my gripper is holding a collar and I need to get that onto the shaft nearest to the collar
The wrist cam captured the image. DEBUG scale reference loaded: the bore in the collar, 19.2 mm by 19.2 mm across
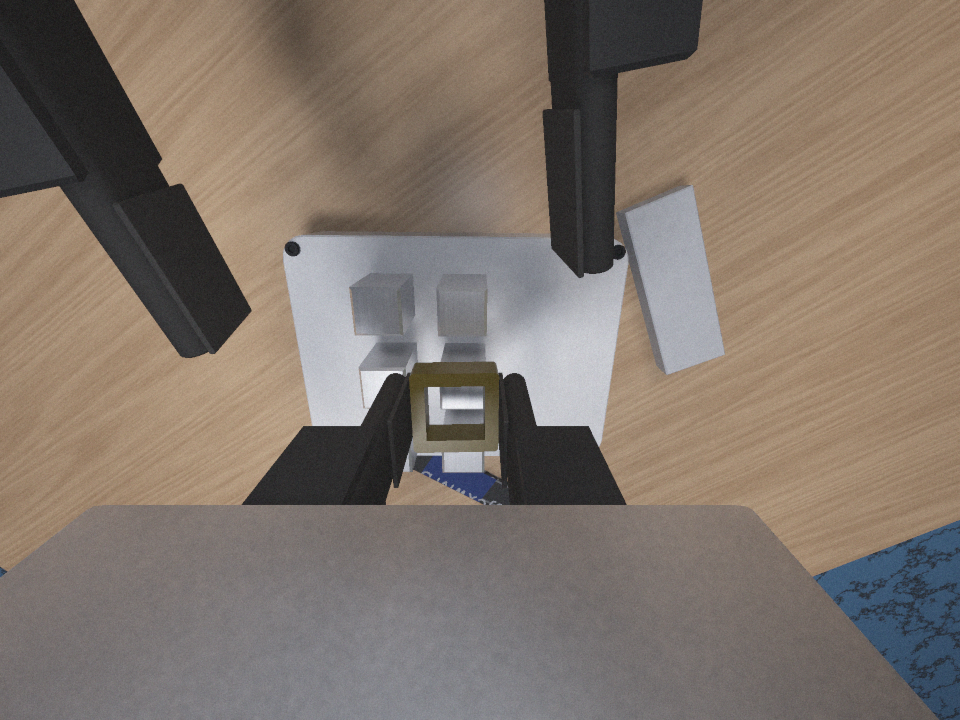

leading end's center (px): (456, 399)
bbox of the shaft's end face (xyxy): [441, 371, 483, 408]
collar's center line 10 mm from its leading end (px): (455, 412)
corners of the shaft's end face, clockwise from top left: (441, 371), (483, 371), (482, 408), (442, 408)
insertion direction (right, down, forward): [0.00, -0.38, 0.93]
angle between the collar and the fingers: 4°
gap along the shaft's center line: 15.3 mm
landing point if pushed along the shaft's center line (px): (458, 381)
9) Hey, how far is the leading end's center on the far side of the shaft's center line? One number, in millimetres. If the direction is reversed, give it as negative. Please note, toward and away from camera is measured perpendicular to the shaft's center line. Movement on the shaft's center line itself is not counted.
-3.9
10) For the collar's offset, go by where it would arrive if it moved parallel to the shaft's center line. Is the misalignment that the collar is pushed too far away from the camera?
No
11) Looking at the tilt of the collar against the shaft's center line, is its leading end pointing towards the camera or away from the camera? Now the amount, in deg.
away, 3°
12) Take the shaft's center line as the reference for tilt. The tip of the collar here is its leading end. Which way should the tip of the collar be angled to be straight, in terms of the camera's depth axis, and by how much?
Toward the camera, 3°
